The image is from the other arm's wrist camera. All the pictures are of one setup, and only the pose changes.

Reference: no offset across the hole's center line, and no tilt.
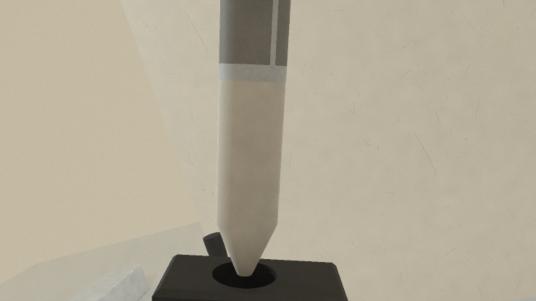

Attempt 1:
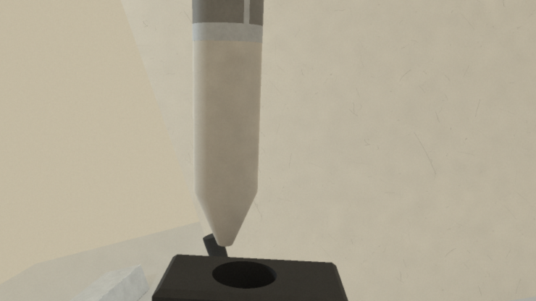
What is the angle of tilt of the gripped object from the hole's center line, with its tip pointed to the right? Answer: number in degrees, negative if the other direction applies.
1
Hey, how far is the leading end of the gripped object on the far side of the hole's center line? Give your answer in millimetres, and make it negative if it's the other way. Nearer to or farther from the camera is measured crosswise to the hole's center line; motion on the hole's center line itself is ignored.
-0.4

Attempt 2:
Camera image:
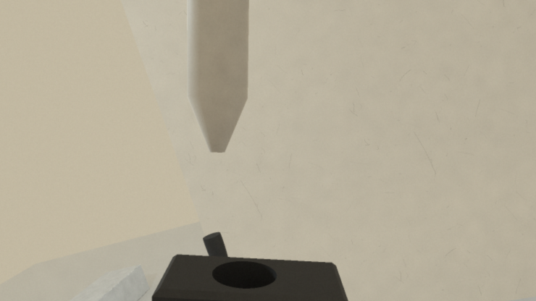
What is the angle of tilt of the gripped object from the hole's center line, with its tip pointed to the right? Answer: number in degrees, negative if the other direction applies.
1
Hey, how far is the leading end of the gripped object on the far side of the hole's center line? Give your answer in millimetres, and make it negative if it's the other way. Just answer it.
9.1
